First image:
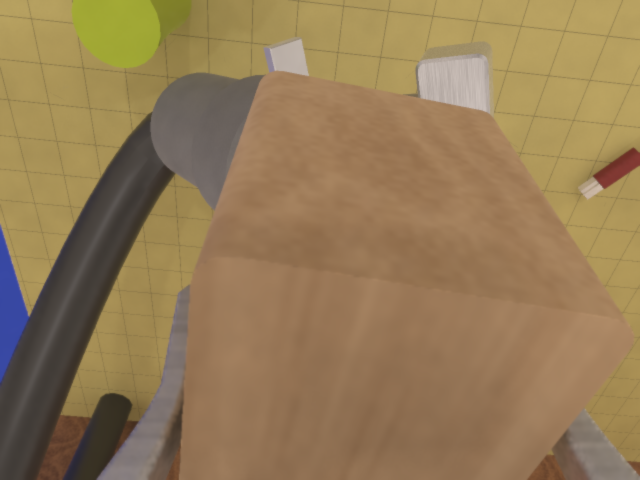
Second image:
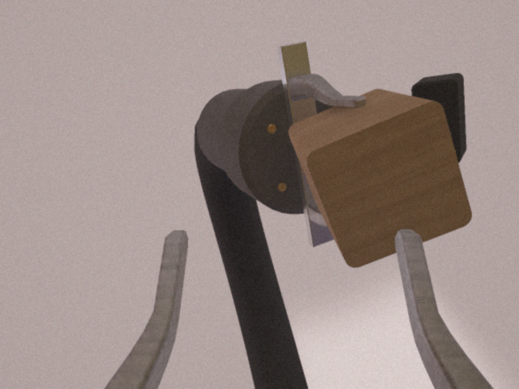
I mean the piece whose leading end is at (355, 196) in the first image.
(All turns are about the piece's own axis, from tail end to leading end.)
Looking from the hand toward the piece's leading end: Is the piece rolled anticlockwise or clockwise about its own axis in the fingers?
Clockwise
